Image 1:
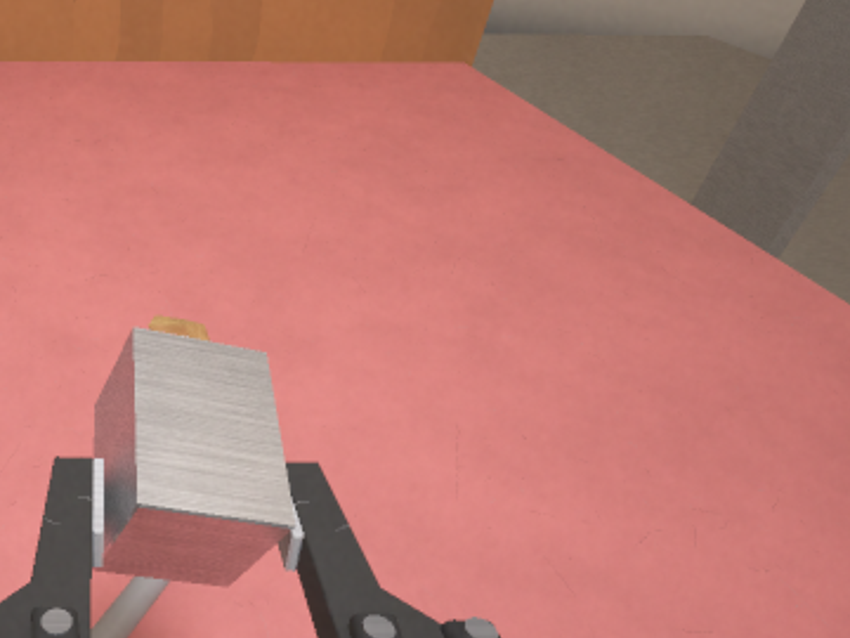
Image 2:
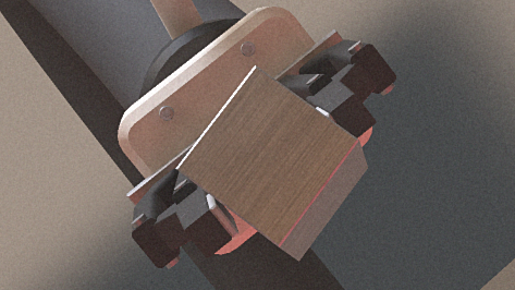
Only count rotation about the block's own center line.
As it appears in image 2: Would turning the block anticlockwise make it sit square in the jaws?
No
